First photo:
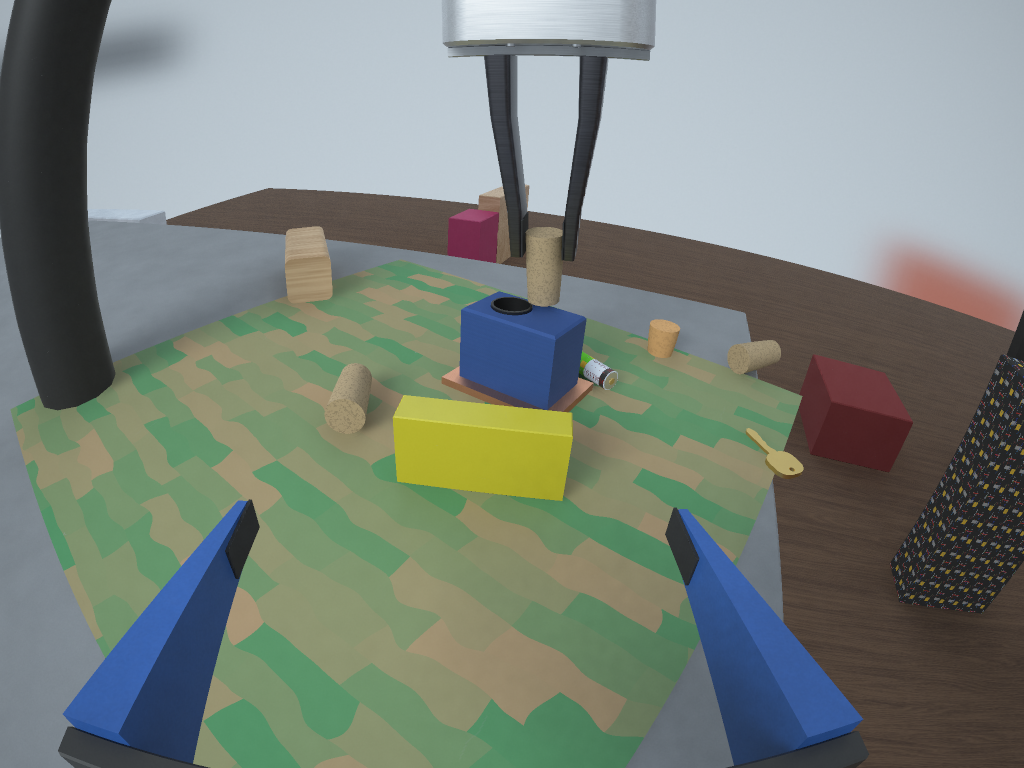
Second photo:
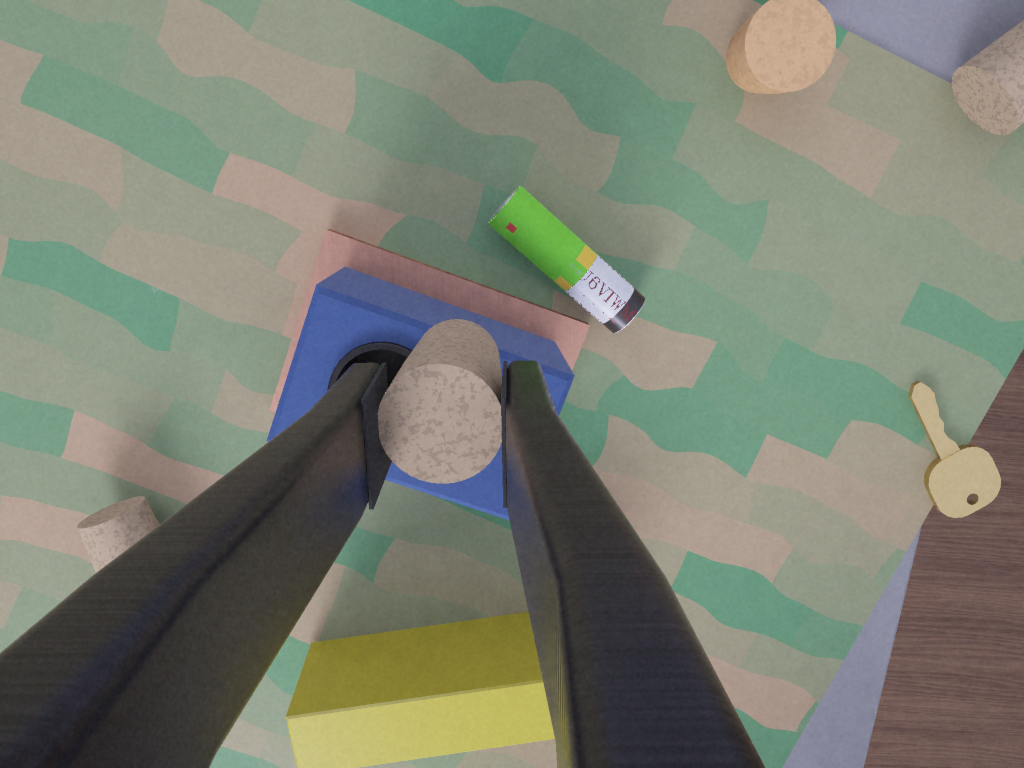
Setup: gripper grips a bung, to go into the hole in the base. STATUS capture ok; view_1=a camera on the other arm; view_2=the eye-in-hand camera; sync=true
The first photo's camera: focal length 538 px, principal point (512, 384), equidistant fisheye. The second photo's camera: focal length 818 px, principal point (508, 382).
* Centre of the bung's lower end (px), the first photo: (543, 299)
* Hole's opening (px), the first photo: (511, 304)
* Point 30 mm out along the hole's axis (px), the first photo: (515, 258)
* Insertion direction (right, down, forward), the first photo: [-0.07, 0.86, 0.50]
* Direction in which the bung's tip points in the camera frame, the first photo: [0.00, 0.84, 0.55]
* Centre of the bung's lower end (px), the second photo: (457, 360)
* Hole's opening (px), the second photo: (381, 396)
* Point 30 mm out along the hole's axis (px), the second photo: (367, 432)
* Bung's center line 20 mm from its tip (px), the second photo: (451, 385)
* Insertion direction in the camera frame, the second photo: [-0.05, -0.23, 0.97]
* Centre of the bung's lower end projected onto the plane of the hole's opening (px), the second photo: (457, 358)
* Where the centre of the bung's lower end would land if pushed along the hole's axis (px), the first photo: (543, 303)
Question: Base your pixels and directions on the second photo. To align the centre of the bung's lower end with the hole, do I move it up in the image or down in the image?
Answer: Down
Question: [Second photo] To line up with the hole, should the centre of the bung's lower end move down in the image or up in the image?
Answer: Down
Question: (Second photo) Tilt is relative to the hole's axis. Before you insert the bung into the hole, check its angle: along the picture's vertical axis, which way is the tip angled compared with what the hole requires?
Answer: Up
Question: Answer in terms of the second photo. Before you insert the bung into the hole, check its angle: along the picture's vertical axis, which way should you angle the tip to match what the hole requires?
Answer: Down
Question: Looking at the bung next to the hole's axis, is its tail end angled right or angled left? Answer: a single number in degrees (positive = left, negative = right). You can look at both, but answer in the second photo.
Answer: 3
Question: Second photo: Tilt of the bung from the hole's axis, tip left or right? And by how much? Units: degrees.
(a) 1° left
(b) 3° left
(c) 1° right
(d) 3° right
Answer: d
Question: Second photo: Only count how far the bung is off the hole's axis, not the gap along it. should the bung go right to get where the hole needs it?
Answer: no
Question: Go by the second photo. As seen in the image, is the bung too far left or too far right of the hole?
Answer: Too far right
